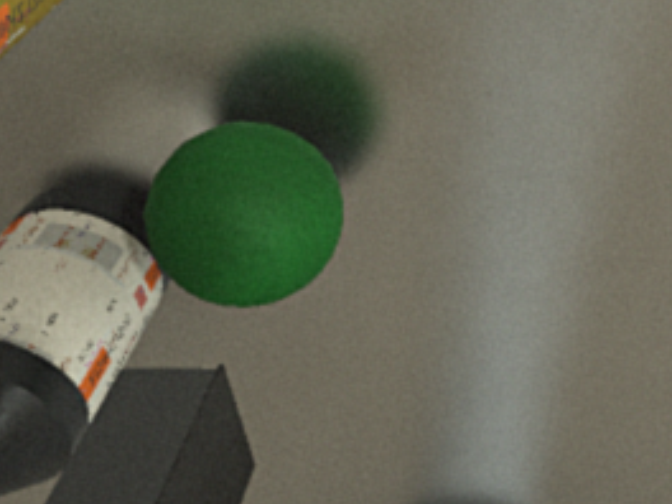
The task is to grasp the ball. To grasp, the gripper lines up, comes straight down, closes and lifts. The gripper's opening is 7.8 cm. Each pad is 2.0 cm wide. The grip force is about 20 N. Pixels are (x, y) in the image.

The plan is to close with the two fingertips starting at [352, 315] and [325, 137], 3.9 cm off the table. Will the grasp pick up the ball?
No.
